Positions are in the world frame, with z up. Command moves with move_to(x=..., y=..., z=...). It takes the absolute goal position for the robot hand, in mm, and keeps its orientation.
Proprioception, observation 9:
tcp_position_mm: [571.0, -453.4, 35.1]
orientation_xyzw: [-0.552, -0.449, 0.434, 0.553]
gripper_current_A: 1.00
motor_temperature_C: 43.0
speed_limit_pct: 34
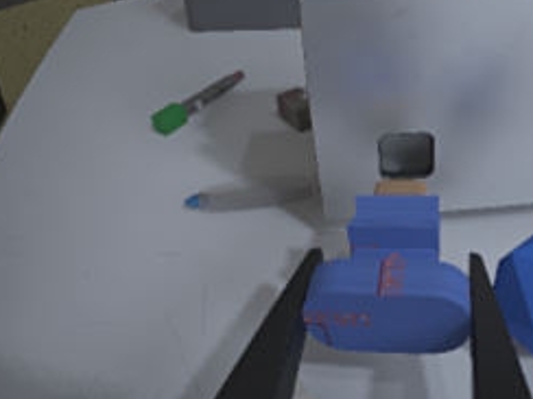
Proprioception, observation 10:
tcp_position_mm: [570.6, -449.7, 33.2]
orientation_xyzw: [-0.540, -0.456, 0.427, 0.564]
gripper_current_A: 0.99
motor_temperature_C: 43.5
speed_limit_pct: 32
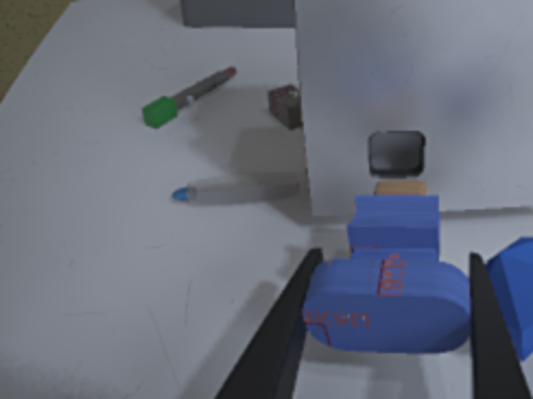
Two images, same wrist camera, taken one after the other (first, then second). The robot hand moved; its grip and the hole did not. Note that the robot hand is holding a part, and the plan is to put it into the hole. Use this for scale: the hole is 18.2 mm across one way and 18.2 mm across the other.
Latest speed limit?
32%
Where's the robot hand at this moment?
[570.6, -449.7, 33.2]
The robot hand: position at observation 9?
[571.0, -453.4, 35.1]
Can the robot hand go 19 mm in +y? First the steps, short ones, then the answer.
Now at [570.6, -449.7, 33.2]
Move by [0.0, 19.0, 0.0]
x: 570.6 + 0.0 = 570.6
y: -449.7 + 19.0 = -430.7
z: 33.2 + 0.0 = 33.2
=> move_to(x=570.6, y=-430.7, z=33.2)
